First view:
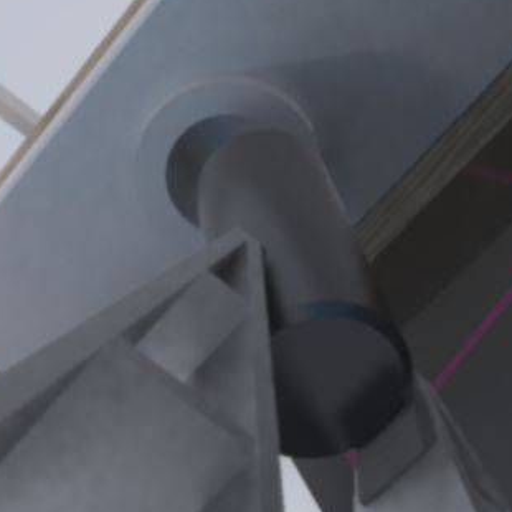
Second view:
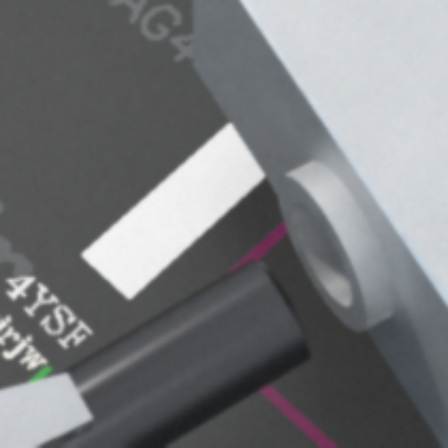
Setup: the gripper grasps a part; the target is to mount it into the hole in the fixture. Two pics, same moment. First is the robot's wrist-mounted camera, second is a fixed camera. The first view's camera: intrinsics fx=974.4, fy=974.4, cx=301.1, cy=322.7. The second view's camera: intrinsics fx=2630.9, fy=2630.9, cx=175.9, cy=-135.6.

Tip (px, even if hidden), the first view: (262, 190)
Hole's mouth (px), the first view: (228, 177)
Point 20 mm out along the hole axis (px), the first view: (226, 216)
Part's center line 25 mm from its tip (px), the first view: (282, 256)
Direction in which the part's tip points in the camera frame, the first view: [-0.15, -0.50, 0.85]
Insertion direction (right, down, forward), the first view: [-0.05, -0.45, 0.89]
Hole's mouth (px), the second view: (321, 253)
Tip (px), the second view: (286, 305)
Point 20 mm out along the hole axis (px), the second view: (232, 299)
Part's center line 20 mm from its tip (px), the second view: (198, 358)
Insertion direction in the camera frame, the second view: [0.87, -0.40, 0.27]
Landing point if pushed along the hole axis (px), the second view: (333, 281)
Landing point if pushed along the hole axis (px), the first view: (262, 171)
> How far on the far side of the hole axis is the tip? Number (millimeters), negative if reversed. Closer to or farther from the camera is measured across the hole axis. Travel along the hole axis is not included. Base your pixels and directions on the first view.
-1
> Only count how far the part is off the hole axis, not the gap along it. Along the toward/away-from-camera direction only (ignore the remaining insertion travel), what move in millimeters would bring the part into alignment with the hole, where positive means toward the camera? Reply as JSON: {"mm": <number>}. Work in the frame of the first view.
{"mm": -1}
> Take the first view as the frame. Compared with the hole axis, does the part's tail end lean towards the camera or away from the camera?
Away
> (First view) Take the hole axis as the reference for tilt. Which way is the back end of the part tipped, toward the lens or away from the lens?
Away from the lens
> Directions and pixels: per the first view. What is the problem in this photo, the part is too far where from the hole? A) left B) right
B
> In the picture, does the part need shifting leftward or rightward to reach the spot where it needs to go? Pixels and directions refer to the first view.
It needs shifting leftward.
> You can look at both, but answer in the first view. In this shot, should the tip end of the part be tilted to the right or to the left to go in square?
It should be tilted to the right.
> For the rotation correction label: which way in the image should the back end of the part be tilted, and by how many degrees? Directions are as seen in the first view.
Left, 6°
